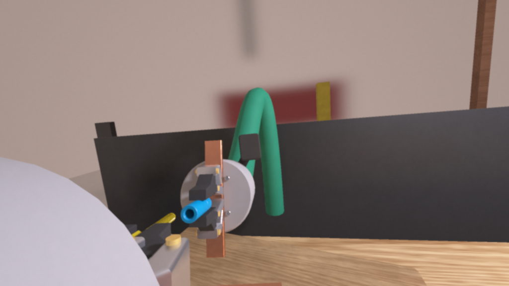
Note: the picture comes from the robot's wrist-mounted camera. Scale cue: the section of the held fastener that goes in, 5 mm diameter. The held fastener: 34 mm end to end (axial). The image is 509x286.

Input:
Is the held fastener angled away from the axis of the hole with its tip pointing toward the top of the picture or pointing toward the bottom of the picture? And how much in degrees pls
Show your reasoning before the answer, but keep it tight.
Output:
Tip at (171, 217)
10 mm back along its center line: (162, 223)
If it were straight, that would be at (161, 222)
The difference has a component of 0.8 px toward the bottom of the picture
At about 1.95 px/mm, that's 0.8 / 1.95 = 0.4 mm
Its tail end leans asin(0.4 / 10) = 2° that way, so its tip points toward the top of the picture
Answer: up, 2°

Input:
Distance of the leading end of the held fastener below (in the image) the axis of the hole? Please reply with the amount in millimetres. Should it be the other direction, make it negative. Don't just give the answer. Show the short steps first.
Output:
Tip at (171, 217), hole at (188, 214)
Gap along the axis ≈ 9.5 mm
Pushed straight in, it lands at (179, 212)
Its miss has a component of 1.7 px toward the top of the picture
Scale that way ≈ 1.61 px/mm
Offset = 1.7 / 1.61 = 1.1 mm
Answer: -1.1

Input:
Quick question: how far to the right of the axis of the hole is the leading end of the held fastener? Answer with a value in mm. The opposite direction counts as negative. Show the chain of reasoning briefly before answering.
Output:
Tip at (171, 217), hole at (188, 214)
Gap along the axis ≈ 9.5 mm
Pushed straight in, it lands at (179, 212)
Its miss has a component of 9.8 px left
Scale that way ≈ 1.51 px/mm
Offset = 9.8 / 1.51 = 6.5 mm
Answer: -6.5
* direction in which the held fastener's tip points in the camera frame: [0.01, 0.08, 1.00]
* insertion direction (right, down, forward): [0.05, 0.12, 0.99]
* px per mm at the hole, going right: 1.5
